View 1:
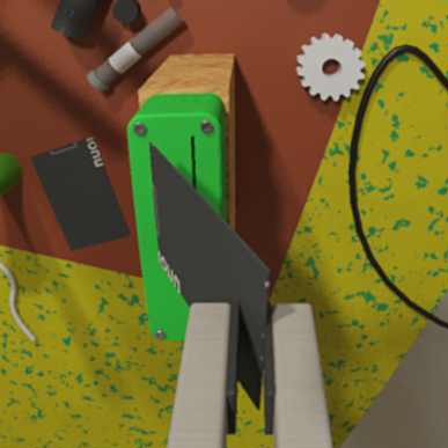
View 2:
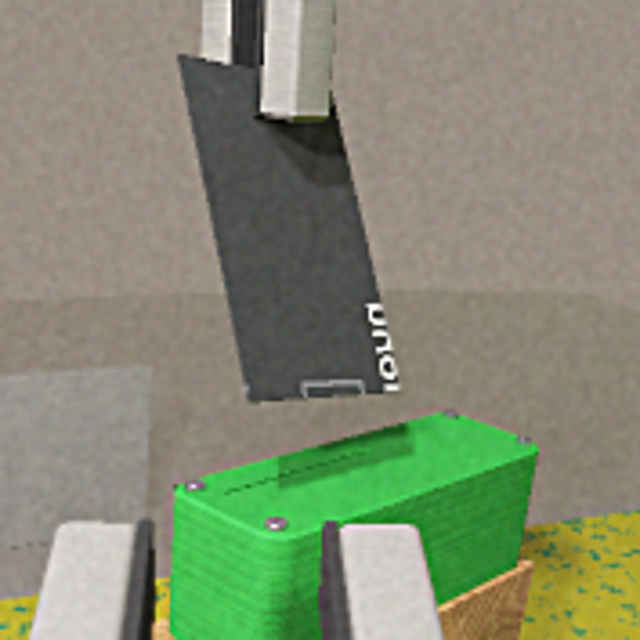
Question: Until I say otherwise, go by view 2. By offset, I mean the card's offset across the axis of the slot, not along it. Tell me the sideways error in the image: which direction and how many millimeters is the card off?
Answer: Right, 5.3 mm

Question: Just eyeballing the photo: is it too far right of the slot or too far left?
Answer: It's too far right.

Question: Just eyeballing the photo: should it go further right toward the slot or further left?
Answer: It should go further left.

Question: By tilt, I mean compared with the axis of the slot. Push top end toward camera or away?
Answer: toward

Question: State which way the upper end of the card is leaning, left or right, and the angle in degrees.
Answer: Left, 17 degrees

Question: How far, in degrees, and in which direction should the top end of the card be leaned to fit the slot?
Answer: 17° to the right

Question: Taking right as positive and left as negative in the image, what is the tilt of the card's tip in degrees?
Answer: 17°

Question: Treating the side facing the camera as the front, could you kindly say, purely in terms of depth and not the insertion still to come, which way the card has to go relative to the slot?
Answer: Toward the back

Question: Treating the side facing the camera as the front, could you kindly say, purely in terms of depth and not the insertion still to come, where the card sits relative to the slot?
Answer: In front of it

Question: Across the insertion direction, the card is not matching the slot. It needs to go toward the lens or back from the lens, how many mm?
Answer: Back from the lens, 14.1 mm.
